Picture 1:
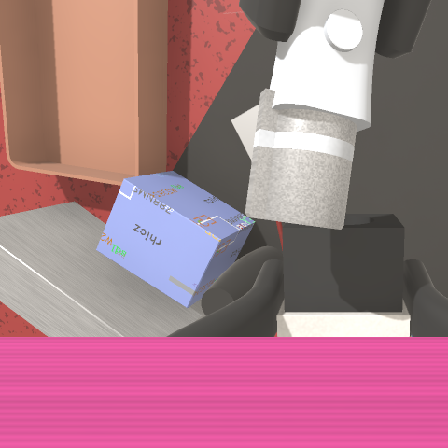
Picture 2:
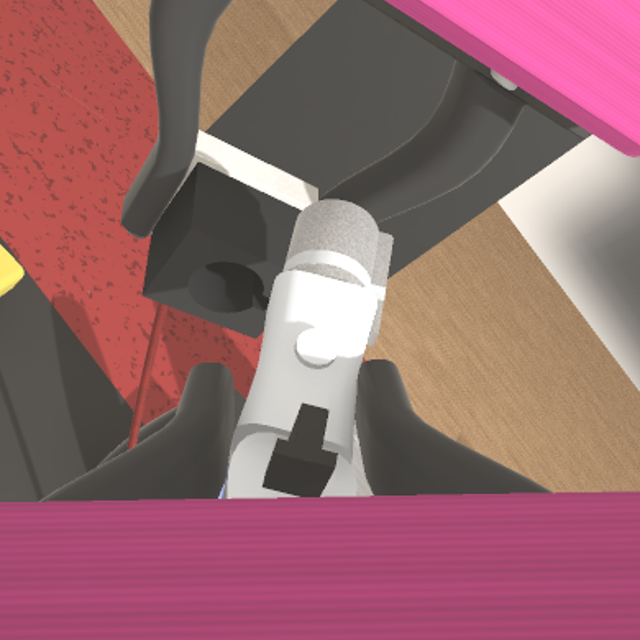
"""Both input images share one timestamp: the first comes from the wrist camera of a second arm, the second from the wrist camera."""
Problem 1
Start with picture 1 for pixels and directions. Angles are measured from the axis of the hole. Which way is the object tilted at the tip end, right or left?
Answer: Left
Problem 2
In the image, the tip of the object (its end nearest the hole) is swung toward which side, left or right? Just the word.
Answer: left
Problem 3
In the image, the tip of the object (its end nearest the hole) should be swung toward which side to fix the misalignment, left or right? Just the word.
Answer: right
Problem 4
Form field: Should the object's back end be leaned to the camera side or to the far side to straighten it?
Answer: The back end should be leaned 9° to the camera side.
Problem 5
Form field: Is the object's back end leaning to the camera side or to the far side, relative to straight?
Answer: The back end leans 9° to the far side.
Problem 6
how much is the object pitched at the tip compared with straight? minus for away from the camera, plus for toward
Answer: +9°
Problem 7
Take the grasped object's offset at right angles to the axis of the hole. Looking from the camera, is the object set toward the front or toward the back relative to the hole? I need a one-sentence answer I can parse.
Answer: It is set toward the front.
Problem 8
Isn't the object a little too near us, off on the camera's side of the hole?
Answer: Yes
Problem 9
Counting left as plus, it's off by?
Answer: 8 mm
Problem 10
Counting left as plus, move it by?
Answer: -8 mm
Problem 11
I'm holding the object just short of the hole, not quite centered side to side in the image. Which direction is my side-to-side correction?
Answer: Rightward.
